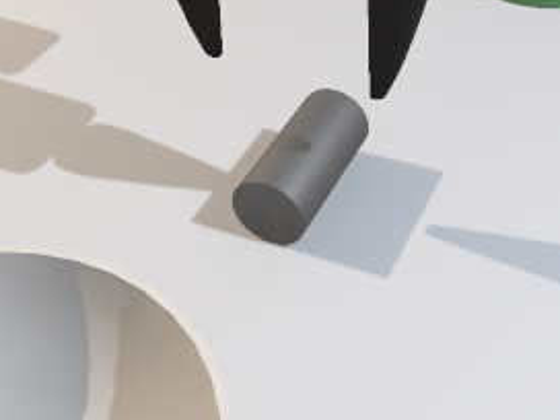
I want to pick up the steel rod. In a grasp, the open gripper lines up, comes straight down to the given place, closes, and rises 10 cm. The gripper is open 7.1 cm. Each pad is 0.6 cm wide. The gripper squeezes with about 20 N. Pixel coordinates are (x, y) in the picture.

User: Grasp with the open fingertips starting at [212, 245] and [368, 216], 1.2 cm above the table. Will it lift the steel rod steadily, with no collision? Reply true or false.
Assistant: false
